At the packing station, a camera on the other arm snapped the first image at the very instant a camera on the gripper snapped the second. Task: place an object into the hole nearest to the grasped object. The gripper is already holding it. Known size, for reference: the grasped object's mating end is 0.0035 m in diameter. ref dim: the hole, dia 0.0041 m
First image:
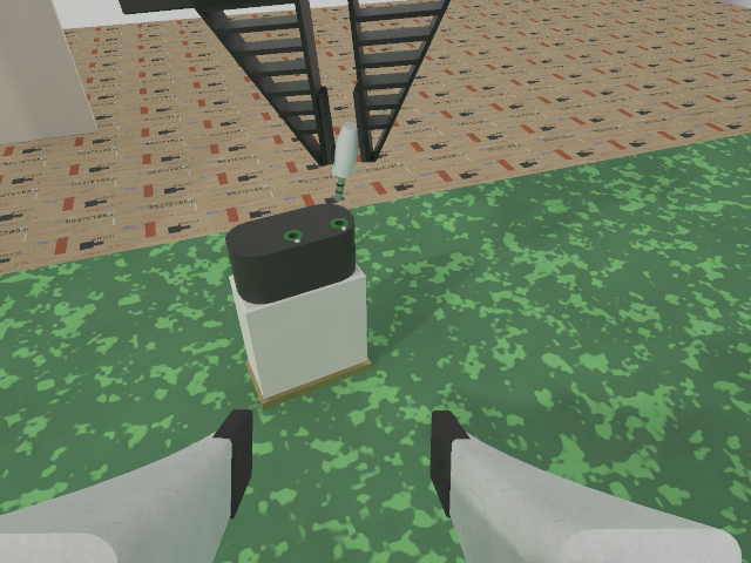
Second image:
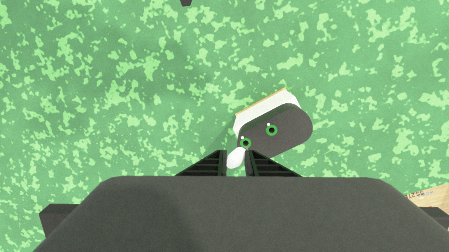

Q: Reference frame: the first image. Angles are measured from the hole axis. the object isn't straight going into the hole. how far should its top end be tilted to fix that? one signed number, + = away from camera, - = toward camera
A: +8°

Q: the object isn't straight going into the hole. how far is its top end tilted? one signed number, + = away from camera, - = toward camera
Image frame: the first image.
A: -8°

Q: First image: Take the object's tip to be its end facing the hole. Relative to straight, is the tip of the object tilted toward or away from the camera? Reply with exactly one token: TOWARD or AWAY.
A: AWAY

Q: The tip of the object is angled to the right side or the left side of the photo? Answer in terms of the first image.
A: It is angled to the left side.

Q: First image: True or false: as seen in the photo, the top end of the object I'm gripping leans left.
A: False
